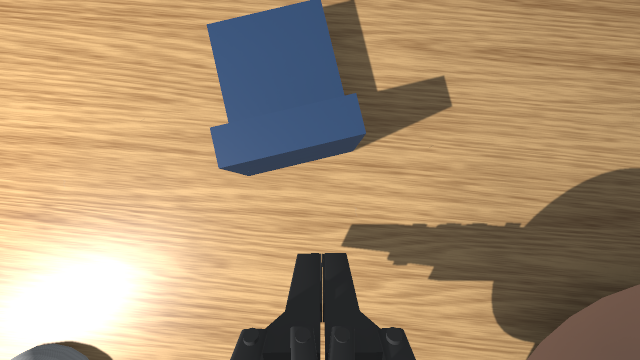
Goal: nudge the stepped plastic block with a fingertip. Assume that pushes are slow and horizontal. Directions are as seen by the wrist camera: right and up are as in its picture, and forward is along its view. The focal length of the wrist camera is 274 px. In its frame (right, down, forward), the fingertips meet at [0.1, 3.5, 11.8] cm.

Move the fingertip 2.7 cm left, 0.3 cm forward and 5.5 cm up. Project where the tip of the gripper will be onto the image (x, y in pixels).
[259, 135]

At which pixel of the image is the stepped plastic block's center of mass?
[285, 101]

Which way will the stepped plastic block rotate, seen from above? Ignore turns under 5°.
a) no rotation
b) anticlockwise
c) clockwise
c

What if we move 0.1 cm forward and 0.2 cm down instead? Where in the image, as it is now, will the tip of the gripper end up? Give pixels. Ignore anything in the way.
[321, 266]

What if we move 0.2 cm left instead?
[317, 262]
